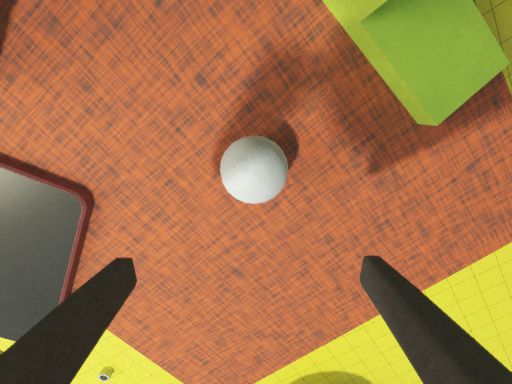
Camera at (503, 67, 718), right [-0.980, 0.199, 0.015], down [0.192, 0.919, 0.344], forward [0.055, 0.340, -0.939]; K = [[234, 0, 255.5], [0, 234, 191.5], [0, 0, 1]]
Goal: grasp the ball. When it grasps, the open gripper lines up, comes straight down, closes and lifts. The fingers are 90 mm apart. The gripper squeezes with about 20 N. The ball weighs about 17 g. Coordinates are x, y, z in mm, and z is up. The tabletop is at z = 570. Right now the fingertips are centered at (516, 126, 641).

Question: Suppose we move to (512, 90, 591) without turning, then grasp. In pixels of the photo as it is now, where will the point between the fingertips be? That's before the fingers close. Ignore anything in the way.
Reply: (244, 153)

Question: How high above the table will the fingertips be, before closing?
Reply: 21 mm

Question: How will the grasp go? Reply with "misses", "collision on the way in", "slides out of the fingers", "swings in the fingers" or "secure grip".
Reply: secure grip

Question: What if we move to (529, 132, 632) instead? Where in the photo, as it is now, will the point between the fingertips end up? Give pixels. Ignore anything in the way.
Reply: (223, 270)

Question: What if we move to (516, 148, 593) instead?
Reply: (257, 246)

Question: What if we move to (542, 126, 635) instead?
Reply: (191, 269)

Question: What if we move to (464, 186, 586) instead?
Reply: (342, 273)
